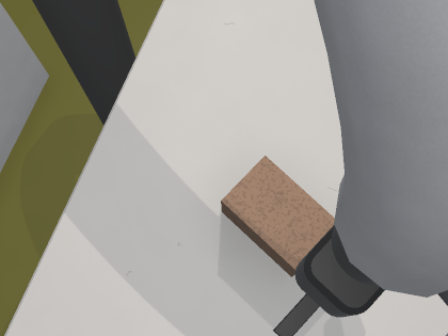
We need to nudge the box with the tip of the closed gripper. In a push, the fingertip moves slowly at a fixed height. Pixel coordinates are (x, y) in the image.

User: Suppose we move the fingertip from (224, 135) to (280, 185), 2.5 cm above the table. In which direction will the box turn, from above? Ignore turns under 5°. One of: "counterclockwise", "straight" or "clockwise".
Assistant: clockwise
